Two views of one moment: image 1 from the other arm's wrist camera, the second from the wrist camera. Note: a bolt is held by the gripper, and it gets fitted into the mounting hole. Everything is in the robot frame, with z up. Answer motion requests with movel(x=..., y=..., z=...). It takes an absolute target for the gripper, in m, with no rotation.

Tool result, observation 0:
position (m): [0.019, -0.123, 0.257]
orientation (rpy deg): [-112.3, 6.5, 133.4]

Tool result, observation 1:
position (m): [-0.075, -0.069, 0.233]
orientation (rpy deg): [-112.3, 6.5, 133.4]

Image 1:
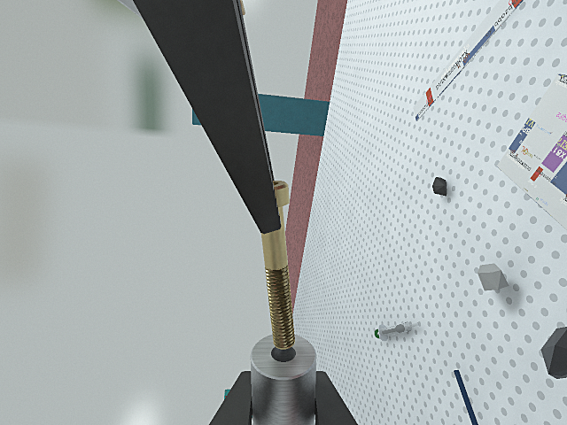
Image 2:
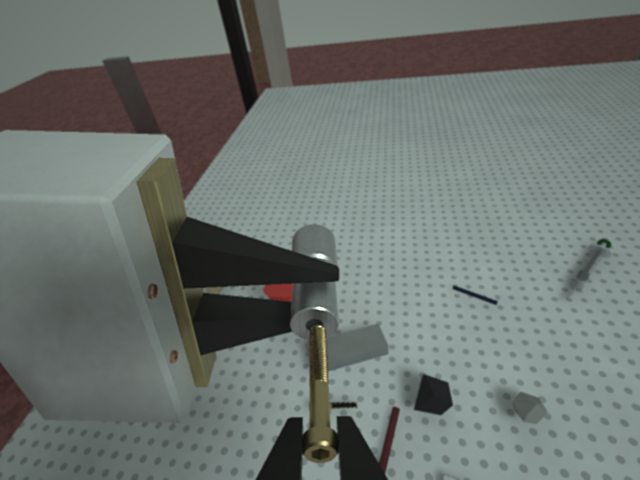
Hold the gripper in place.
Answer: movel(x=-0.075, y=-0.069, z=0.233)

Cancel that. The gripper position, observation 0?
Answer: [0.019, -0.123, 0.257]
